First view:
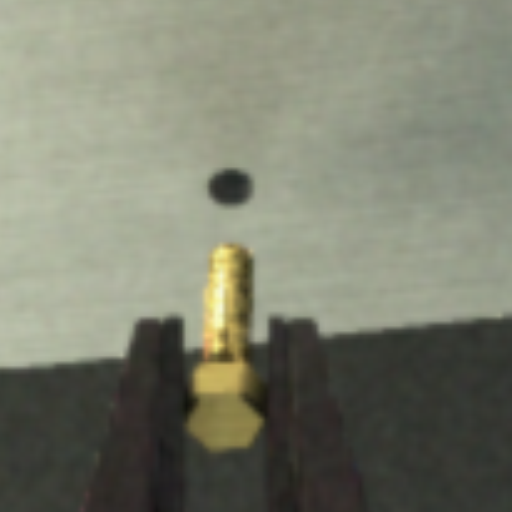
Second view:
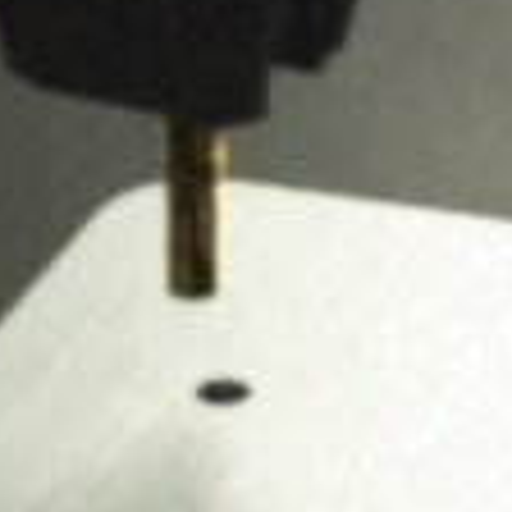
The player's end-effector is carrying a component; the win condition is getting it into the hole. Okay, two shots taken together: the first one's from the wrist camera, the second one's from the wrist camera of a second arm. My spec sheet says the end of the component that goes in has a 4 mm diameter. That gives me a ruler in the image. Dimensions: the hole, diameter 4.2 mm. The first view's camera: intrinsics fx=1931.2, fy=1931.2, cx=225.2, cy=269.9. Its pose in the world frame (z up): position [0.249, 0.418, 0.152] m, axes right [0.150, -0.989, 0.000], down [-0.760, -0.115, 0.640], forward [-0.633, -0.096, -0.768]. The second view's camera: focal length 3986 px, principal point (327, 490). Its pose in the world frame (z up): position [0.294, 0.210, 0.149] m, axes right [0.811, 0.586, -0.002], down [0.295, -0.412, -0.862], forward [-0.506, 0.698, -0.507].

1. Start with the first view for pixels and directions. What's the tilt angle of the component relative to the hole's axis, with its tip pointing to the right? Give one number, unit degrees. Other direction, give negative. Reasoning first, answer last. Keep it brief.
Tip at (231, 260)
20 mm back along its center line: (224, 420)
If it were straight, that would be at (232, 420)
The difference has a component of 7.6 px to the left
At about 12.63 px/mm, that's 7.6 / 12.63 = 0.6 mm
Its rear end leans asin(0.6 / 20) = 2° that way, so its tip points to the right
Answer: 2

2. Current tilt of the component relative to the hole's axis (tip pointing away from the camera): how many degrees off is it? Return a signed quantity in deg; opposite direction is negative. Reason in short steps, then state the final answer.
If it were straight, the component would be seen about 39° from end-on
It's seen about 39° from end-on
Its rear end leans 39 - 39 = 0°
Answer: 0

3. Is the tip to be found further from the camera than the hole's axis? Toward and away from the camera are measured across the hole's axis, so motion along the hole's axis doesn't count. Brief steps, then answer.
The first view: tip at (231, 260), hole at (230, 188)
The second view: tip at (193, 291), hole at (223, 392)
Let g be the gap along the axis, d the offset away from the first view's camera, and s the offset to the right in the first view
s ≈ 0.0 mm
In the first view it looks 6.3 mm out along the axis: 0.61 g + 0.79 d = 6.3
In the second view it looks 7.0 mm out along the axis: 0.87 g + 0.23 d - 0.43 s = 7.0
Solving: g = 7.5 mm, d = 2.2 mm
Answer: yes
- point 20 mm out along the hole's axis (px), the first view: (231, 337)
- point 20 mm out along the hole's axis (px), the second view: (219, 131)
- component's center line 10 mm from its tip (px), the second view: (192, 158)
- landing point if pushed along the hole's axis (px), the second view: (195, 385)
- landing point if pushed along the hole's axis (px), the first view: (231, 208)
